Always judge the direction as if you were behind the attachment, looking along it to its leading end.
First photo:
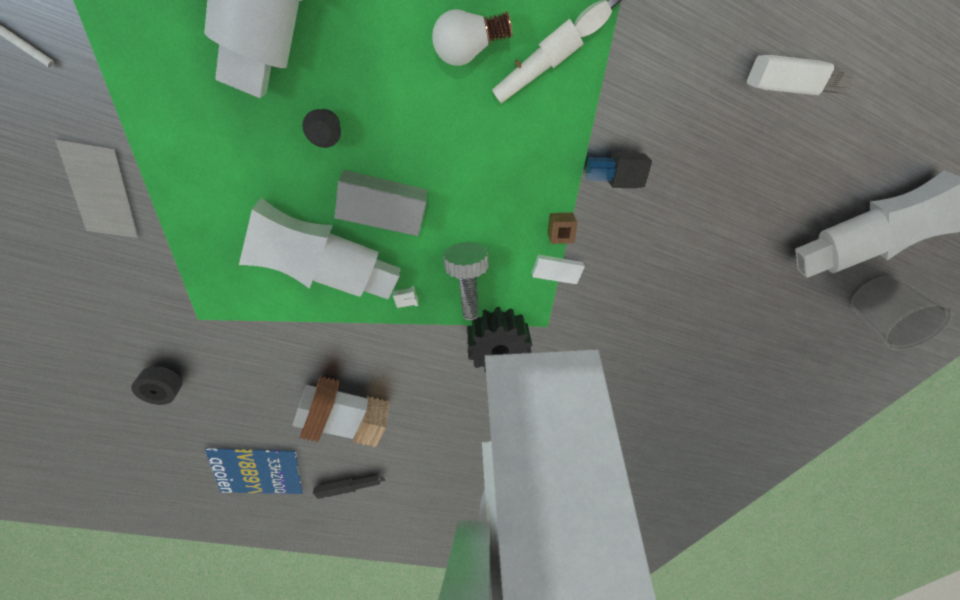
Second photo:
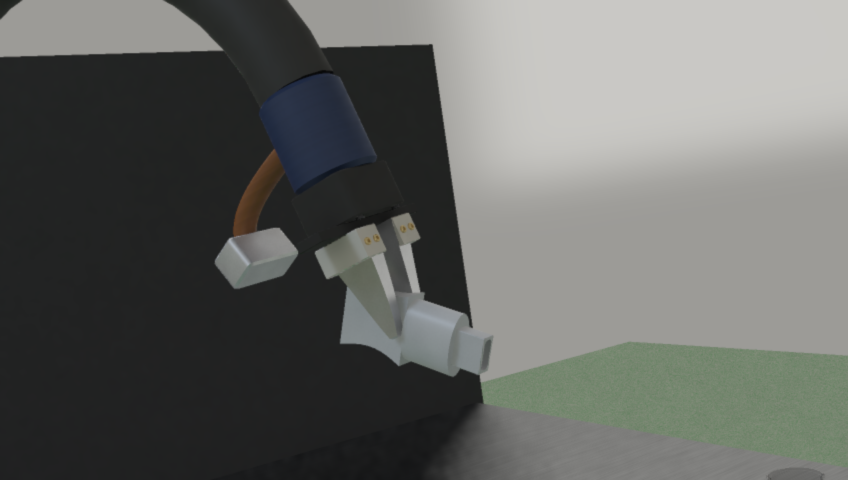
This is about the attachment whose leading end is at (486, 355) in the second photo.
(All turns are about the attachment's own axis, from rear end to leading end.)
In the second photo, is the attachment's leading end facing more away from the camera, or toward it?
toward

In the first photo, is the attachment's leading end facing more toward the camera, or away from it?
away

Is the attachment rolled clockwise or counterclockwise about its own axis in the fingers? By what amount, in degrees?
counterclockwise, 5°
